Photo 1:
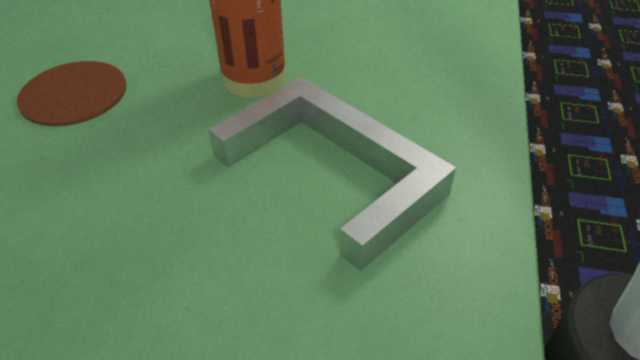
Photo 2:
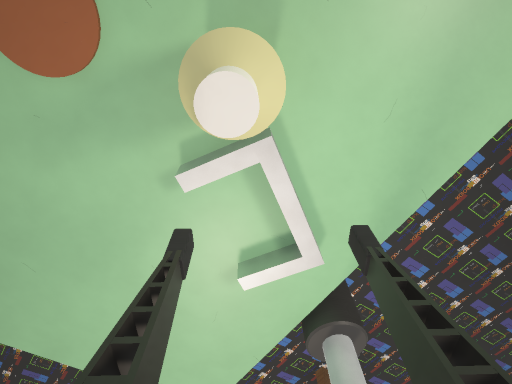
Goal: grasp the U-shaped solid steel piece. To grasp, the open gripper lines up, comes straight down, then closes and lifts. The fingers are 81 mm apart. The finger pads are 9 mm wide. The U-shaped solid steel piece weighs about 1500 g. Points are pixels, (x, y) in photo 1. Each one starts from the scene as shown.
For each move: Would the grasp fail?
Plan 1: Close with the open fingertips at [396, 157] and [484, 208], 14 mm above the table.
Yes
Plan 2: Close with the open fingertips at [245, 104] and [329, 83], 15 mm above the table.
Yes
